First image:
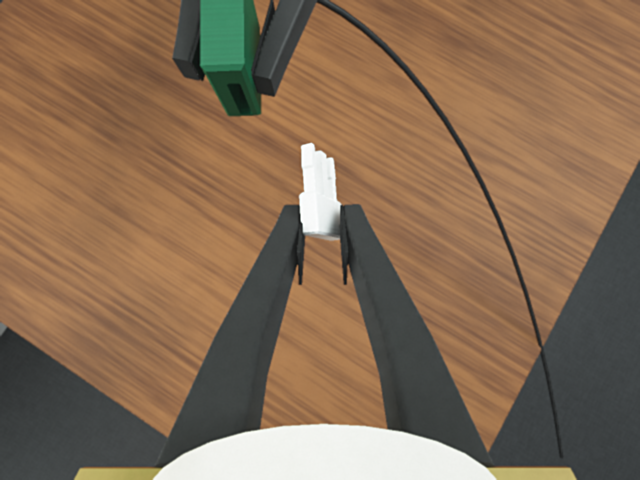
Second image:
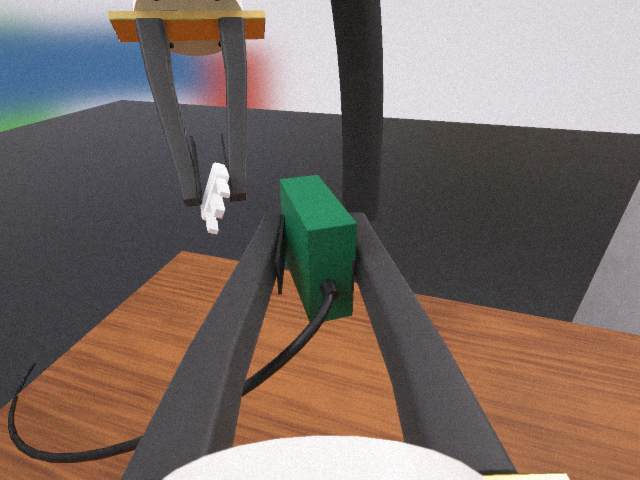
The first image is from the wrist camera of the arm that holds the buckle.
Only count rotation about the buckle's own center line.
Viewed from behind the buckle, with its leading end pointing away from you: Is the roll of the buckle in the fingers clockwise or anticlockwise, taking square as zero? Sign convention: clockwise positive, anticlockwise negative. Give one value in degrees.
-24.2
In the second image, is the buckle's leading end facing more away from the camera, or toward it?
Toward
